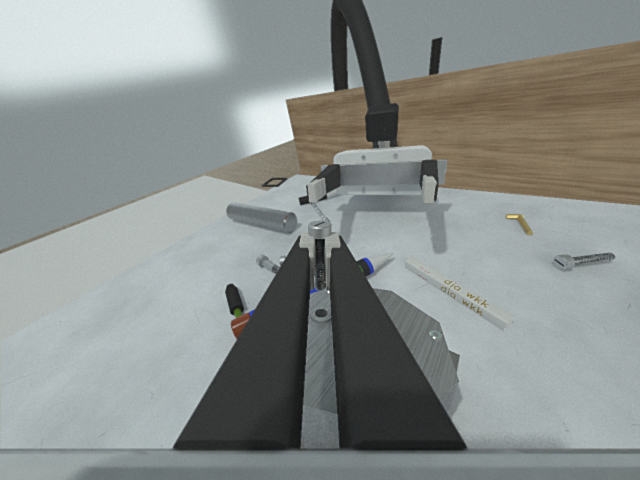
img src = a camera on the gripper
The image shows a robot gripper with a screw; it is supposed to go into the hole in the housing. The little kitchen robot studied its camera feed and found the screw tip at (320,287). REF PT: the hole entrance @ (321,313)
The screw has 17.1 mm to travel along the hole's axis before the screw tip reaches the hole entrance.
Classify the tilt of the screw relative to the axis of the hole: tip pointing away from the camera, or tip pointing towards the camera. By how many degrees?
0°
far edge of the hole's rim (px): (321,308)
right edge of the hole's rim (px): (327,313)
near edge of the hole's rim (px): (321,317)
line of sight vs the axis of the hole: 50°
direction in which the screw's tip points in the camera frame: [0.00, 0.93, 0.38]
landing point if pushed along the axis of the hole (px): (320,313)
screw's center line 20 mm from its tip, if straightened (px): (320,254)
